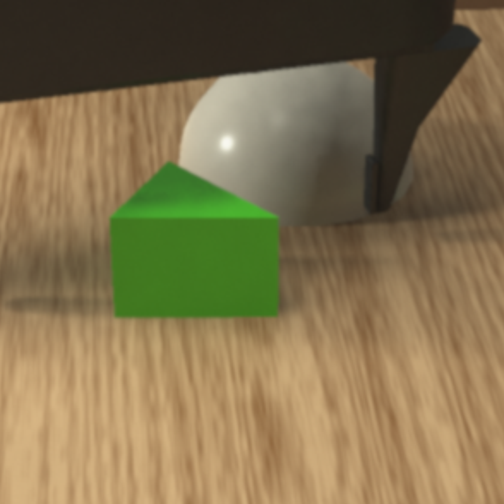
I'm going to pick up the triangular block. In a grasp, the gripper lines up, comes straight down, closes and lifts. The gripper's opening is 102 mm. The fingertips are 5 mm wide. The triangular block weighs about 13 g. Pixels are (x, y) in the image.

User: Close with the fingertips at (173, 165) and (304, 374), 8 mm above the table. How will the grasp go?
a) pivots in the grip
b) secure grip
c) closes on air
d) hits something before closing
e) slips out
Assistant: b
